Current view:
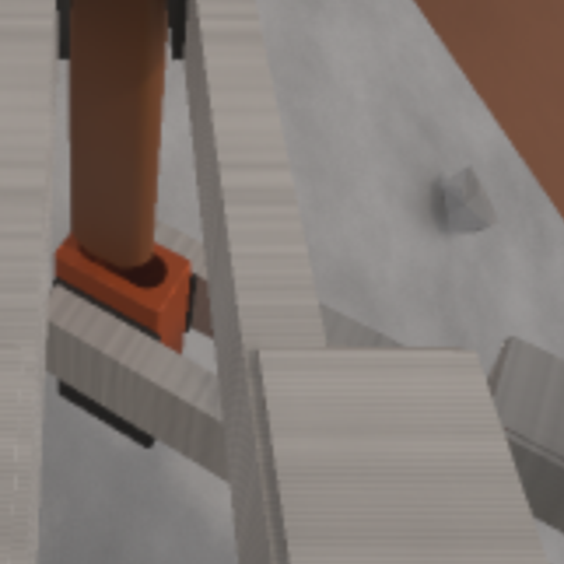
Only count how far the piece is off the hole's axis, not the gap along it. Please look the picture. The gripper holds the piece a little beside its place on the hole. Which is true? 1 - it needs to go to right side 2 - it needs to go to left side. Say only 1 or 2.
1
